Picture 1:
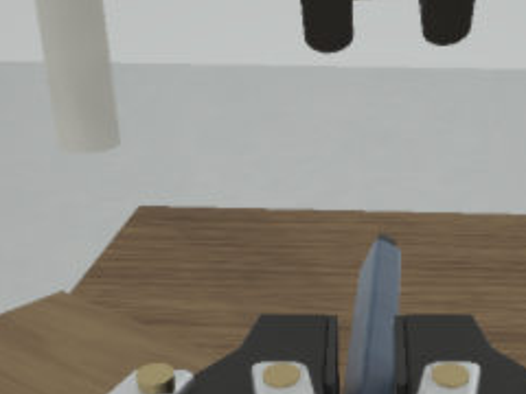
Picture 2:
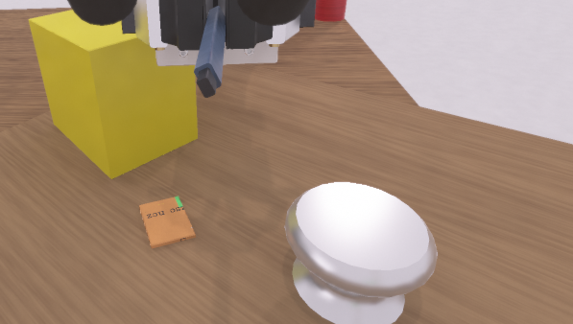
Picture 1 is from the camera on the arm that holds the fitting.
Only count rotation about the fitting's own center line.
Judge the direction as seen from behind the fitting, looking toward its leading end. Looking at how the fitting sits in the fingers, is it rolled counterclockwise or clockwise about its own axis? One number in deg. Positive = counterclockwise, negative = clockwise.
-25.6
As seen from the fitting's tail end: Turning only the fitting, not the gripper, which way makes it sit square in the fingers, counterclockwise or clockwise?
Counterclockwise
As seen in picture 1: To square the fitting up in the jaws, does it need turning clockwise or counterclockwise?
Counterclockwise
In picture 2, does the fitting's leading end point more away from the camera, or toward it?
Toward
